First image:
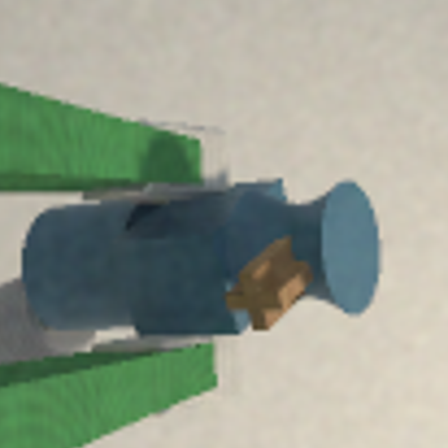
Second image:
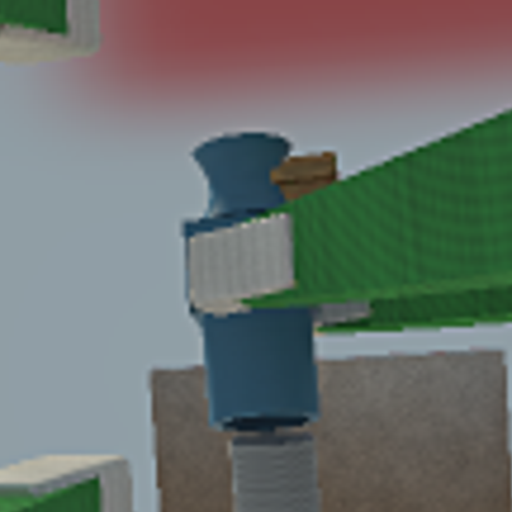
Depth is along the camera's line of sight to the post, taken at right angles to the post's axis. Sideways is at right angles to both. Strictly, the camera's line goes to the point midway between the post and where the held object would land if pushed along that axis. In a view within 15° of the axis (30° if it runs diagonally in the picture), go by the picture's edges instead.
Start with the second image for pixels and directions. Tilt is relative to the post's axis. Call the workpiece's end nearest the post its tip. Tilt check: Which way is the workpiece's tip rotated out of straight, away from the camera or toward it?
The tip is rotated 16° toward the camera.
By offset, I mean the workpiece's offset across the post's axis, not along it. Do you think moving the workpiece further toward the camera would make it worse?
Yes
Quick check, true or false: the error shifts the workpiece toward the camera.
True
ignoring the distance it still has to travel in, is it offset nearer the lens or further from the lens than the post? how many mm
nearer the lens, 6 mm
